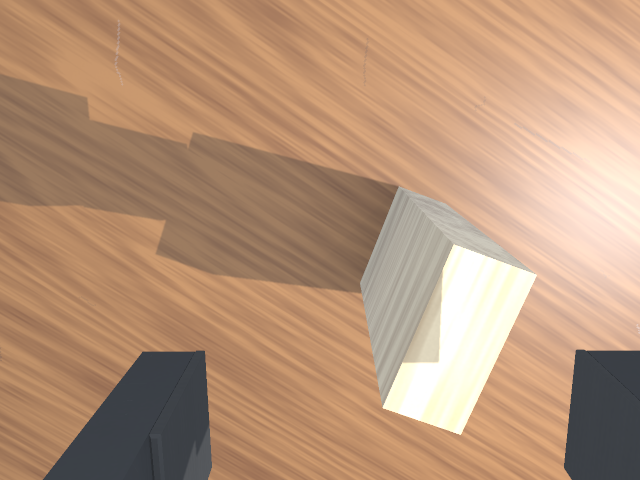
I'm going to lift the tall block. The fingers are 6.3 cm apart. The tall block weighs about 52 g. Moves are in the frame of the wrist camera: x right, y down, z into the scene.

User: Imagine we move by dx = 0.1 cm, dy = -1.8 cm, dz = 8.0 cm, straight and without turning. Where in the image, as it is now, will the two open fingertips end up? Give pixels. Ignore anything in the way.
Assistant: [263, 276] and [460, 275]

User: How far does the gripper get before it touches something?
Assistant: About 3.3 cm
